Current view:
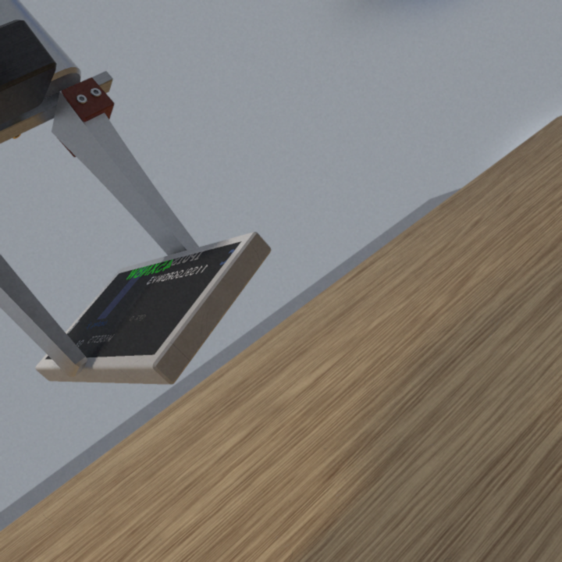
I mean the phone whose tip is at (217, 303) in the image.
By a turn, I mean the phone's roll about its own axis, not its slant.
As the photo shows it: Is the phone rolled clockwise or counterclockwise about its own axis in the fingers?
Counterclockwise
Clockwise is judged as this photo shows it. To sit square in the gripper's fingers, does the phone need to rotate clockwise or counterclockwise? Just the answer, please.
Clockwise
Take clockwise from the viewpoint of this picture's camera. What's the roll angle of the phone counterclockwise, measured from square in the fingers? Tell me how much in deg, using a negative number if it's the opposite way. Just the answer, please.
15
